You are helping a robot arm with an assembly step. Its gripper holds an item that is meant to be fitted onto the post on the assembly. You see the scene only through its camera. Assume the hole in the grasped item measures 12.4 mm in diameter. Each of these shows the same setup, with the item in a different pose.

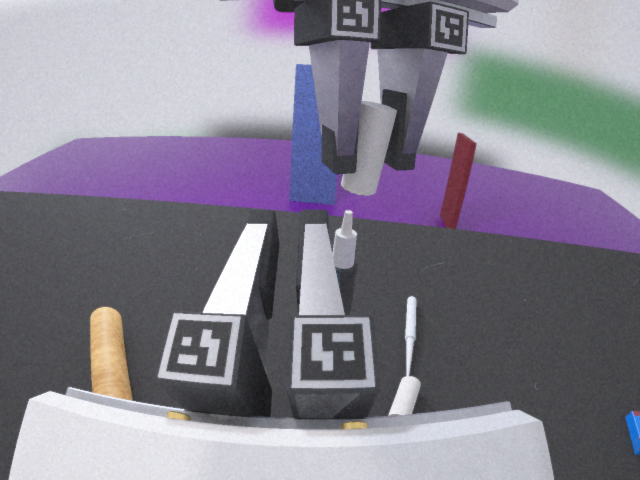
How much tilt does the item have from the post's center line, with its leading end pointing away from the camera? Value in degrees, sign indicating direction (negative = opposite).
1.1
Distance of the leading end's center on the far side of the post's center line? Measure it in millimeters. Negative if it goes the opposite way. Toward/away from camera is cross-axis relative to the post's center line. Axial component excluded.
0.6
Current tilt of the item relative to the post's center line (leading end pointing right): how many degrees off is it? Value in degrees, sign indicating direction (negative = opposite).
-6.2
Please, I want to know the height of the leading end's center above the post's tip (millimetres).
11.5

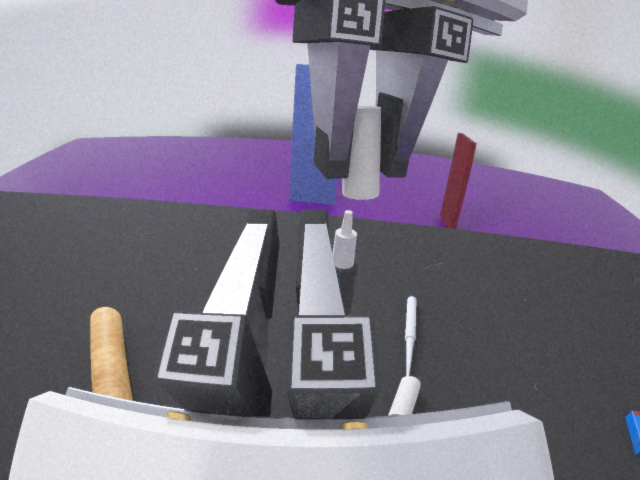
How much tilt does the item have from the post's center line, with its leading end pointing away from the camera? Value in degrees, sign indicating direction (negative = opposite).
-3.0
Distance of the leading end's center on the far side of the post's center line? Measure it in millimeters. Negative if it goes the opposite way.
-3.2
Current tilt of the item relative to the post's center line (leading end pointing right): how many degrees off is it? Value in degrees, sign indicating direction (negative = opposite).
6.0
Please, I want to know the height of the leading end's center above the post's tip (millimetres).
10.3

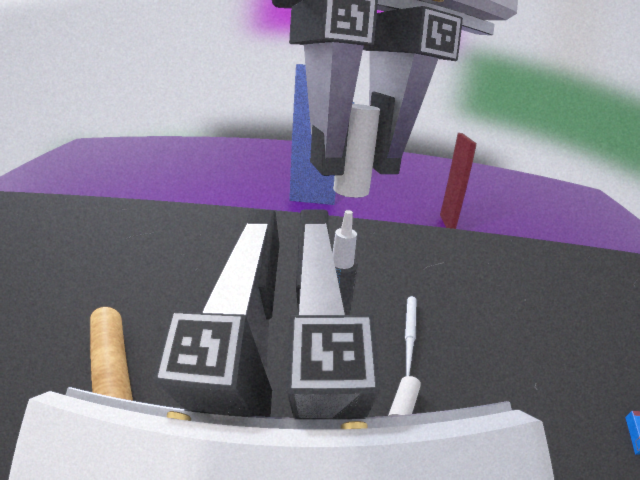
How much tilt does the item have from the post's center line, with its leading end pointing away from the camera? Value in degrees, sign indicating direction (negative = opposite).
0.0
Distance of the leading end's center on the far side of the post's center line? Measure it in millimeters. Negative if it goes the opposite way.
0.0
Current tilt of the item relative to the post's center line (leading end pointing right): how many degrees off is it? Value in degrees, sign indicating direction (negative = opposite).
0.0
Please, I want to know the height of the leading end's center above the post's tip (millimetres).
10.1

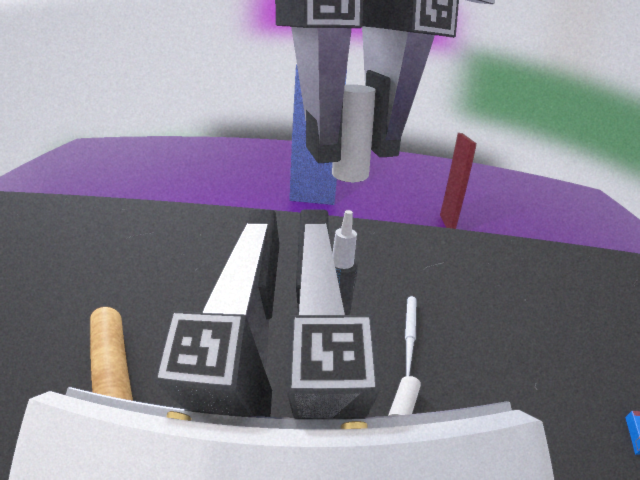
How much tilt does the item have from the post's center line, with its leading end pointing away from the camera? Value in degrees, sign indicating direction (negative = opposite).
7.1
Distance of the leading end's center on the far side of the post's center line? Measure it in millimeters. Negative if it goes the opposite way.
-1.4
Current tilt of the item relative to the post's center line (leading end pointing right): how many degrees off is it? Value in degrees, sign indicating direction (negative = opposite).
2.8
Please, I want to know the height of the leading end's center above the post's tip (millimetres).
18.0

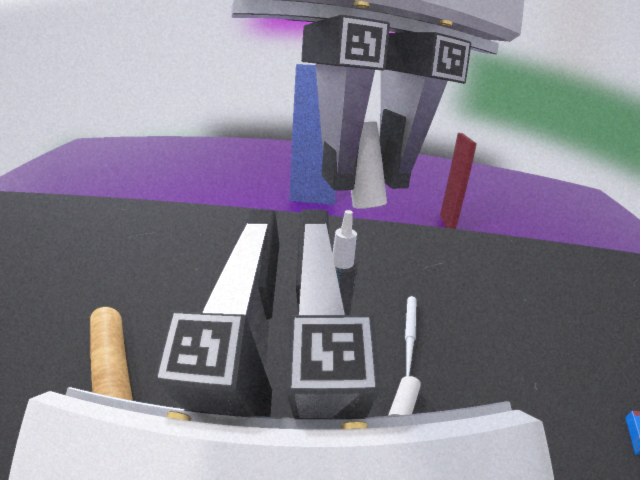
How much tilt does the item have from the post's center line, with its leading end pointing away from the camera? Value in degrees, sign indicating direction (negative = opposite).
-14.7
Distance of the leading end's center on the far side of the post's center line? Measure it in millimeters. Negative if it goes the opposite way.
4.0
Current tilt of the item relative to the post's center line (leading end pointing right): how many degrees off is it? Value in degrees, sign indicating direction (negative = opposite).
14.3
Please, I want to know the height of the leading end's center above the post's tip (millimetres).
2.9

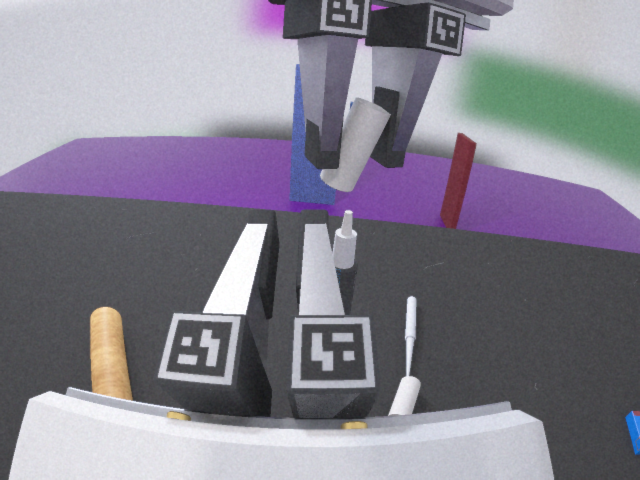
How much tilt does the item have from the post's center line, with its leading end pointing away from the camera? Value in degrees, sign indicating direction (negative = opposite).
2.6
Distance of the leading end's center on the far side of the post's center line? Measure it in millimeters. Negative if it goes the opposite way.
0.8
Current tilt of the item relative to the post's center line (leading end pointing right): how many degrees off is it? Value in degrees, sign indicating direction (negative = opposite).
-18.6
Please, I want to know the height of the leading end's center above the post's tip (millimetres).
13.0

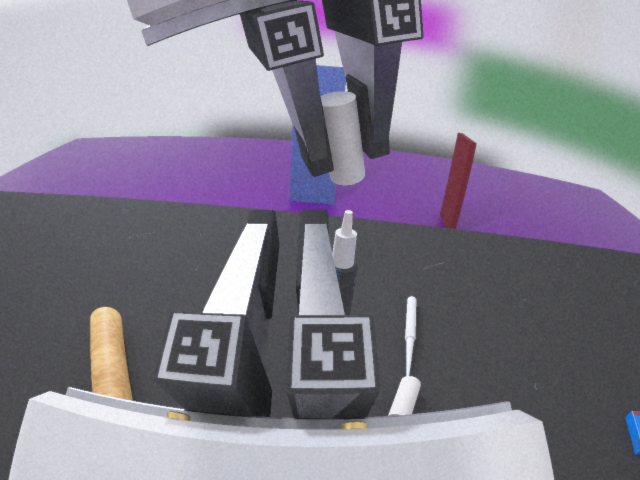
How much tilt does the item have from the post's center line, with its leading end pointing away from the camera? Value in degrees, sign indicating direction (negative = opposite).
16.1
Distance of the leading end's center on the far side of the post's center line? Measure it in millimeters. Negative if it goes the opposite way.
5.3
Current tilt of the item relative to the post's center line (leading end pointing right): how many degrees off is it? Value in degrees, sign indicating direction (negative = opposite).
12.0
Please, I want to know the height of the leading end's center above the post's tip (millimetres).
15.0

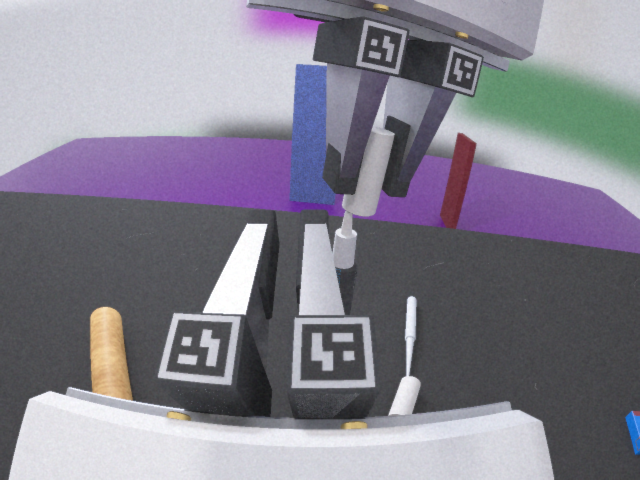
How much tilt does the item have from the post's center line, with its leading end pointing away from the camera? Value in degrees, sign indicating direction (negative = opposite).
-1.0
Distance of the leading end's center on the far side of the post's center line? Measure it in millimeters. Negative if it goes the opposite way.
2.9
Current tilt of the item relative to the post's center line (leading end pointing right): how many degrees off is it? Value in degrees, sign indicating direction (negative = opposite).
-5.1
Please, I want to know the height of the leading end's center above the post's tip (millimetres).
0.8
